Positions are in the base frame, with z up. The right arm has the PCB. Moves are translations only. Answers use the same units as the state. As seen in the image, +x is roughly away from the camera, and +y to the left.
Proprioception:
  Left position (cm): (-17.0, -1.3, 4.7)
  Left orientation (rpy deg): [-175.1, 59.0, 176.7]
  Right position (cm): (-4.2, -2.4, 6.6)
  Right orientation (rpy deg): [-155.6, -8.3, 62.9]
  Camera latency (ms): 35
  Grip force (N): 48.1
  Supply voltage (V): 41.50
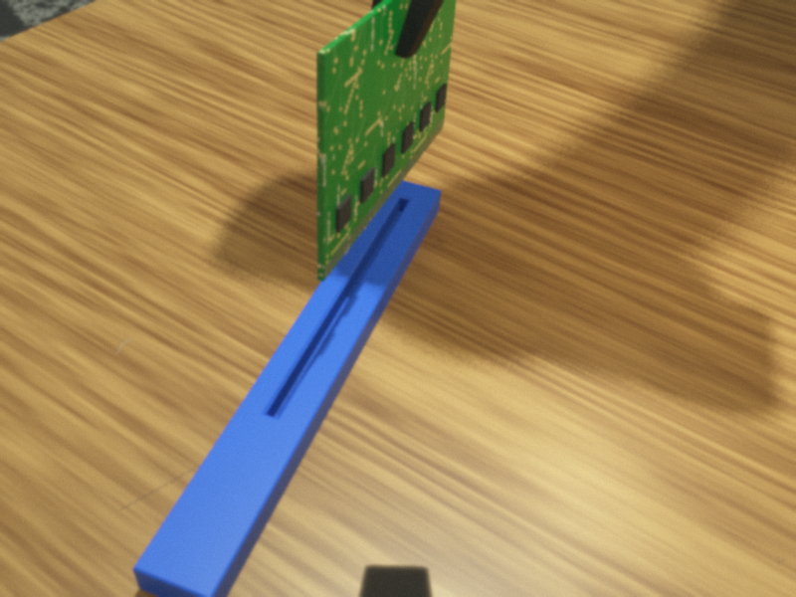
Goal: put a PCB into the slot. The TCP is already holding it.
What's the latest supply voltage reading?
41.50 V

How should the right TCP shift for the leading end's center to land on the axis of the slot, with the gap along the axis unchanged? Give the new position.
(-6.2, -1.2, 6.6)
